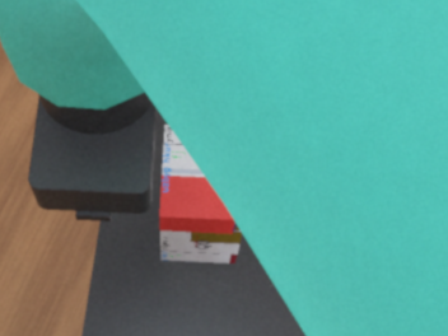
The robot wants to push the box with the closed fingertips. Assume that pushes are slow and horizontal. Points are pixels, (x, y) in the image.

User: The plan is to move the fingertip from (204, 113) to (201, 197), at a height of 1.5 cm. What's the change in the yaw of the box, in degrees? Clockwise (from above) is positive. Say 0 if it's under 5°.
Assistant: 0
